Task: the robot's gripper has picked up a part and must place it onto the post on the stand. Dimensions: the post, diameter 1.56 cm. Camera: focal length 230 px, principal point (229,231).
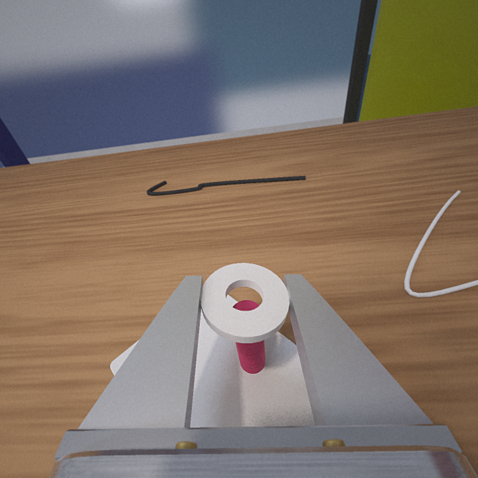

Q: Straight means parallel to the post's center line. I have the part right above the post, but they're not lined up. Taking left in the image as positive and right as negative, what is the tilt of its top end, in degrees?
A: -7°
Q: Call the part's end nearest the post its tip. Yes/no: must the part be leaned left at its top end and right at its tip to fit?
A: yes
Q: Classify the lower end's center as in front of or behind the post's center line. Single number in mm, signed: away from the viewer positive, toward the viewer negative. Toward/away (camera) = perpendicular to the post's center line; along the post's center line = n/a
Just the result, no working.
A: -0.1
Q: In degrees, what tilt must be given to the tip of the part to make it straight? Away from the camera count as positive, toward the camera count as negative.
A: -2°
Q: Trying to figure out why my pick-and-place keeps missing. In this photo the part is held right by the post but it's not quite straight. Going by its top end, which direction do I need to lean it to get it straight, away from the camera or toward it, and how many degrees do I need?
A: Away from the camera, 2°
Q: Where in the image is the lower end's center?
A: (244,301)
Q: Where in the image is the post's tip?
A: (245,313)
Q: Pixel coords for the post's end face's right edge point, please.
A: (262,311)
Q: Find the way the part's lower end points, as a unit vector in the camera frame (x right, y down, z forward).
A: [0.01, 0.79, 0.61]
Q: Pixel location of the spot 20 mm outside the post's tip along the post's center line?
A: (241,285)
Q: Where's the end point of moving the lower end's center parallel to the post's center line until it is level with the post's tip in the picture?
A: (245,313)
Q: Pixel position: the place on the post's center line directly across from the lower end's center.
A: (244,301)
